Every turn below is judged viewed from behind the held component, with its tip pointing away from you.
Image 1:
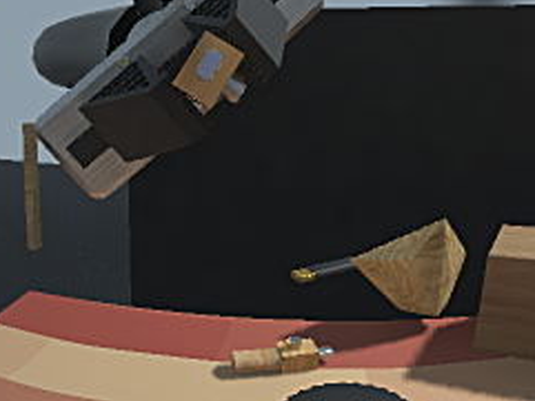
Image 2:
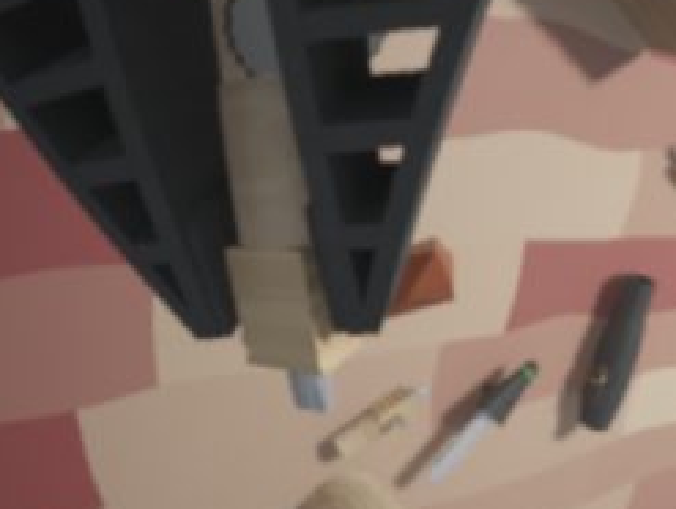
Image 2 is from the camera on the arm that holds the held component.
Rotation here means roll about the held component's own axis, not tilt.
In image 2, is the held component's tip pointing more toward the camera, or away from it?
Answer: Away
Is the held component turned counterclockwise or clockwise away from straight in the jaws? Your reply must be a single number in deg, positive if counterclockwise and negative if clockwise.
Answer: -17
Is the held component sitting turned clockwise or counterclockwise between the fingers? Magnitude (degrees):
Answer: Clockwise, 17°
